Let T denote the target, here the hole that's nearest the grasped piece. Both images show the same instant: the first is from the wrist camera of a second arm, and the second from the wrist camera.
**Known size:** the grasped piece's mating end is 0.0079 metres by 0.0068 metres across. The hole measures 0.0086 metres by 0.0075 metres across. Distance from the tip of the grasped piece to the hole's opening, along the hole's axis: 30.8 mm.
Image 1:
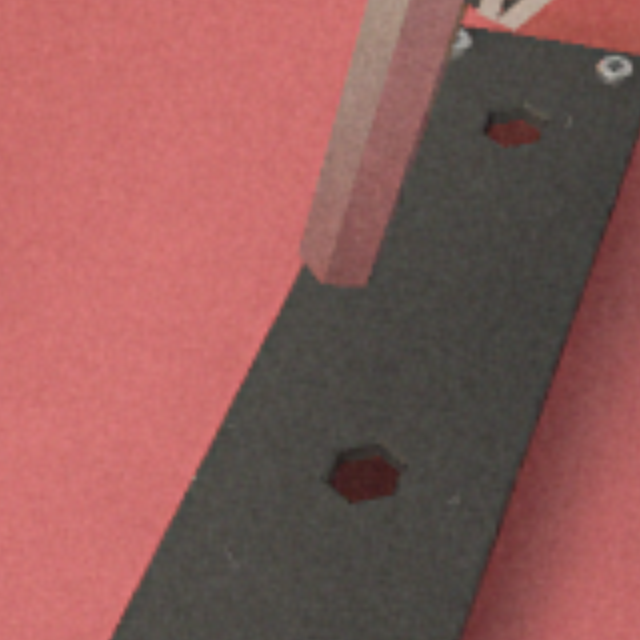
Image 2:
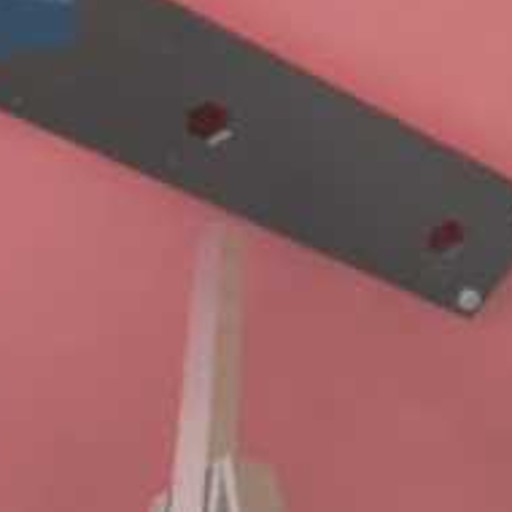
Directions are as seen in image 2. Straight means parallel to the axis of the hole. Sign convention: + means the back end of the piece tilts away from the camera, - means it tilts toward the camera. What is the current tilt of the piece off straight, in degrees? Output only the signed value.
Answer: +15

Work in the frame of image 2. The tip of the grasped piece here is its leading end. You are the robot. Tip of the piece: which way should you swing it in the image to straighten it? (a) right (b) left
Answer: b

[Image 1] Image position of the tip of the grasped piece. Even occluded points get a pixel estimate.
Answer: [338, 260]

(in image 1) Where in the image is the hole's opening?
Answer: [365, 469]

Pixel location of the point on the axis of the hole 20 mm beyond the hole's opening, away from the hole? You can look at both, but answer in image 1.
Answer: [348, 341]

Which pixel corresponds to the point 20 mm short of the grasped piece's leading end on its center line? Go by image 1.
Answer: [388, 98]

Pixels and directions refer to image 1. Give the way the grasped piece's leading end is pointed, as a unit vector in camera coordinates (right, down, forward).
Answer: [-0.30, 0.53, 0.80]

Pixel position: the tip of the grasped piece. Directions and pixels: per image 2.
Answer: [221, 232]

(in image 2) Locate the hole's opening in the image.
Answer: [208, 123]

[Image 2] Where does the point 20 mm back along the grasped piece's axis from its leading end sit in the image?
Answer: [211, 367]

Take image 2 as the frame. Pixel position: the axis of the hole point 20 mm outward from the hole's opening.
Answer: [215, 188]

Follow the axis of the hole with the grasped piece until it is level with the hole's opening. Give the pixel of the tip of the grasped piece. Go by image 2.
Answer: [208, 123]

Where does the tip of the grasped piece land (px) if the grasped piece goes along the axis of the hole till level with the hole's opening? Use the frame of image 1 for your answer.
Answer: [365, 469]

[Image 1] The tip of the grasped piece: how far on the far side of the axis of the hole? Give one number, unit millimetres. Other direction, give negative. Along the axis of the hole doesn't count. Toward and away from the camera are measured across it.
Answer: 0
